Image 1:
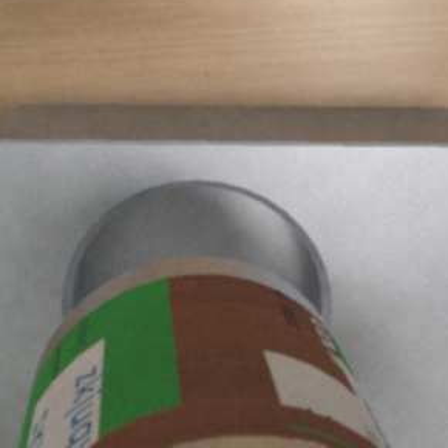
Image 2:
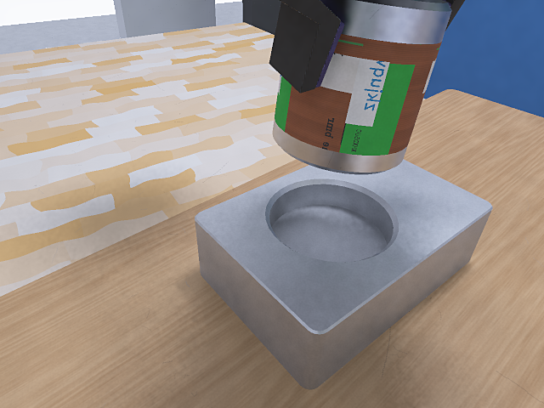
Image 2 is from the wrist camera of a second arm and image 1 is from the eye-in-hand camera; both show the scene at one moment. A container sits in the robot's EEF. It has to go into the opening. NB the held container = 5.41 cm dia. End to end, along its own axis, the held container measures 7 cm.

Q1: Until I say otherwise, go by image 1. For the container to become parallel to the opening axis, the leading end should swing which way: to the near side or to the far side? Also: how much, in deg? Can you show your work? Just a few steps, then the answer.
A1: If it were straight, the container would be seen about 35° from end-on
It's seen about 35° from end-on
Its tail end leans 35 - 35 = 0°
Final answer: 0°
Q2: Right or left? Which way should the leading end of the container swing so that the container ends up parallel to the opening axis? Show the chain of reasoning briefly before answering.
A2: Leading end at [190, 396]
10 mm back along its center line: [195, 434]
If it were straight, that would be at [187, 435]
The difference has a component of 8.1 px right
At about 6.2 px/mm, that's 8.1 / 6.2 = 1.3 mm
Its tail end leans asin(1.3 / 10) = 7° that way, so its leading end points left
Final answer: right
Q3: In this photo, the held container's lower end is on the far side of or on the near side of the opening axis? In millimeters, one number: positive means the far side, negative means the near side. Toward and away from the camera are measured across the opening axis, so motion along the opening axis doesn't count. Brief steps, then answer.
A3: Image 1: leading end at [190, 396], opening at [196, 309]
Image 2: leading end at [336, 145], opening at [331, 215]
Let g be the gap along the axis, d the offset away from image 1's camera, and s the offset to the right in image 1
s ≈ -0.1 mm
In image 1 it looks 14.5 mm out along the axis: 0.48 g + 0.88 d = 14.5
In image 2 it looks 28.7 mm out along the axis: 0.79 g - 0.42 d + 0.45 s = 28.7
Solving: g = 35.0 mm, d = -2.6 mm
Final answer: -2.6
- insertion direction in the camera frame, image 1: [0.00, -0.18, 0.98]
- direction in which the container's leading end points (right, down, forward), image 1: [-0.13, -0.18, 0.98]
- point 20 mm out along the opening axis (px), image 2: [336, 178]
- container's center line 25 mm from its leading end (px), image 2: [350, 85]
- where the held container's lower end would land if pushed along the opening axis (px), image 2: [327, 212]
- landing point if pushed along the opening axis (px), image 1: [197, 298]
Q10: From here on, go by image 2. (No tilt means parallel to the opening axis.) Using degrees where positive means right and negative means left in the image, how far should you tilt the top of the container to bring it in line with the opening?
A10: -5°
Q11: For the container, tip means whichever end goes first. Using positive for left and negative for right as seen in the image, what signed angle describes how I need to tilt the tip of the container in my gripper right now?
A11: -5°
